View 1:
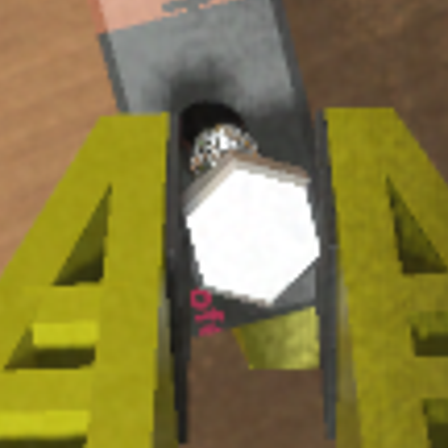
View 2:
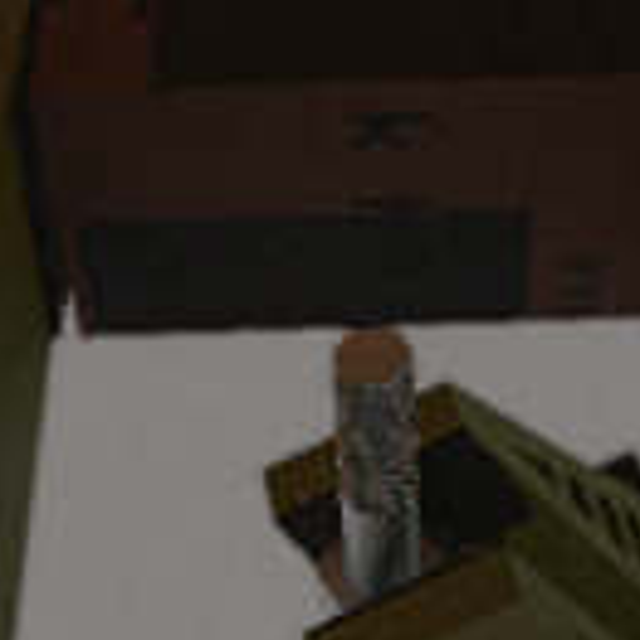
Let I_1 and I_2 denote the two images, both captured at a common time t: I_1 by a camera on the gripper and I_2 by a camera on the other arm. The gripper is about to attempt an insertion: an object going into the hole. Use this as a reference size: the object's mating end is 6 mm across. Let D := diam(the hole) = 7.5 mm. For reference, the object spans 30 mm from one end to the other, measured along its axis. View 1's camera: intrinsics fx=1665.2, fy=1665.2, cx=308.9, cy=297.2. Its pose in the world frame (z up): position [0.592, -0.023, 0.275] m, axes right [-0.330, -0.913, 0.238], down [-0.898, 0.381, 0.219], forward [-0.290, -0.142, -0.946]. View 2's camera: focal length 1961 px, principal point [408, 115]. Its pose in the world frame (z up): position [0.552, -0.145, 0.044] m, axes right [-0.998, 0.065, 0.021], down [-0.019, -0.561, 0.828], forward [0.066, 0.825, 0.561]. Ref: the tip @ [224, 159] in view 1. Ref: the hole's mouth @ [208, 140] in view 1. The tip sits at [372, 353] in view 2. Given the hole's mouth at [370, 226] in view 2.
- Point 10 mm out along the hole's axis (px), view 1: [209, 160]
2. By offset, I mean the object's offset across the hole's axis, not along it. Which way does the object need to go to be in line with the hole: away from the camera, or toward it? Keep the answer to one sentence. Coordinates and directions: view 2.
It needs to go away from the camera.
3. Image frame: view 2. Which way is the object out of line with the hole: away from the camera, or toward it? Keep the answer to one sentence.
It is out of line toward the camera.
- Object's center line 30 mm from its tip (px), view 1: [253, 235]
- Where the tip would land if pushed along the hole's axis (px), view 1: [222, 135]
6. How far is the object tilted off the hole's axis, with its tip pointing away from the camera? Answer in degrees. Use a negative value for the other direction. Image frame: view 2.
3
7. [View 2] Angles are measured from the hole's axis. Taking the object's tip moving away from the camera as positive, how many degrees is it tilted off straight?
3°
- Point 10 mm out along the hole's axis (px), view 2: [373, 321]
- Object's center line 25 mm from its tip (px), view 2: [381, 563]
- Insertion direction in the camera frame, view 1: [-0.06, -0.26, 0.96]
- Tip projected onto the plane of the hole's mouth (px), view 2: [368, 240]
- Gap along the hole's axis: 11.9 mm
